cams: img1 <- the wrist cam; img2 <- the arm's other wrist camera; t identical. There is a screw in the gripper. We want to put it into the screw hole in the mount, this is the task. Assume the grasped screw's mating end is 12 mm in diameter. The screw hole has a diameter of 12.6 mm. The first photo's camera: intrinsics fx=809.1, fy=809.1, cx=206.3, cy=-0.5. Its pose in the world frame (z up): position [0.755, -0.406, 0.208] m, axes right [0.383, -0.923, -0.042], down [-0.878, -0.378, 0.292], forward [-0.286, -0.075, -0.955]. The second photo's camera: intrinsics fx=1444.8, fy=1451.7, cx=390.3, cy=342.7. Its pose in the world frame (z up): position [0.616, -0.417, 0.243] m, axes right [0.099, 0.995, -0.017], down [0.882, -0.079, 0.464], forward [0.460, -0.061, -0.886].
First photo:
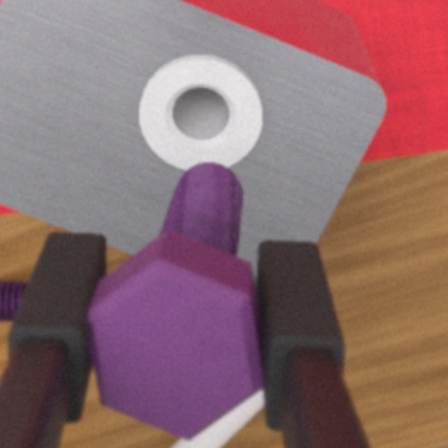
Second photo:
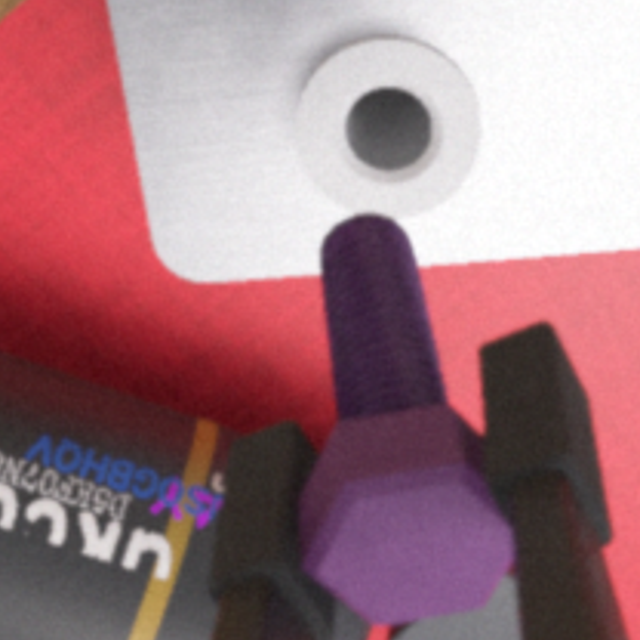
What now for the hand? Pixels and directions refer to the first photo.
Tilt the screw's tail end 3° right and 11° to the far side, pivoting on its tip. Shift the screw 3.1 mm left and 1.9 mm to the far side. Then guide it straight in.
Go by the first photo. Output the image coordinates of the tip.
x=209, y=193
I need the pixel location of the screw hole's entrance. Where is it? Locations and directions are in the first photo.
x=200, y=116
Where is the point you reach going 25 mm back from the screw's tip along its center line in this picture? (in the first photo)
x=195, y=253
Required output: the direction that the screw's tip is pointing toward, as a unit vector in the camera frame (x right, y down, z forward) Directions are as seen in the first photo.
[0.08, -0.11, 0.99]
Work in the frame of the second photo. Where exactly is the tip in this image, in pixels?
x=365, y=252
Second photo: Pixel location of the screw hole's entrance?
x=388, y=132
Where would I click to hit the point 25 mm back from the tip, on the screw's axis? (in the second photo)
x=387, y=378
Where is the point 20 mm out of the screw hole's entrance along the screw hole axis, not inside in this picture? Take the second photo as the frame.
x=385, y=185
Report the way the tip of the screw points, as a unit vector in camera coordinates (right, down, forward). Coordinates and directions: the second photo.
[-0.11, -0.58, 0.80]
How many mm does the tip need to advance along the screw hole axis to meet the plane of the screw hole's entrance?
34.2 mm
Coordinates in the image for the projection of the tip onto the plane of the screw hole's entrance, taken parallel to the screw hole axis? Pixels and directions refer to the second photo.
x=373, y=152
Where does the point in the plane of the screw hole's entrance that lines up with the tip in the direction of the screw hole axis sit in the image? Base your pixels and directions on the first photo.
x=215, y=110
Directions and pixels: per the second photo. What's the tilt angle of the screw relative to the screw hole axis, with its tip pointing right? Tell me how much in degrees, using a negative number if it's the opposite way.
-8
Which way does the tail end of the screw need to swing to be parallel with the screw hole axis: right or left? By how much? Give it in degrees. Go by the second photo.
8° left
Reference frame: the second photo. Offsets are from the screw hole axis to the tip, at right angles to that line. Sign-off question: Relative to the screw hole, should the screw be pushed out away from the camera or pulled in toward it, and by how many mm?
In toward the camera, 3.1 mm
